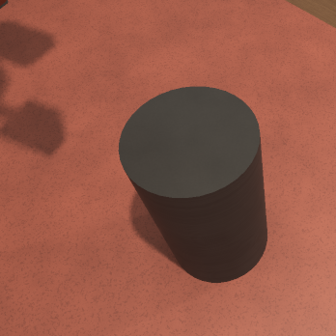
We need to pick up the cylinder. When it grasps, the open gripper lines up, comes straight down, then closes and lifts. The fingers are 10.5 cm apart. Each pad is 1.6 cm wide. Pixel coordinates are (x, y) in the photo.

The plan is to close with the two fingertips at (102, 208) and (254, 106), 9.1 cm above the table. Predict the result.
It's held firmly, and lifts cleanly.
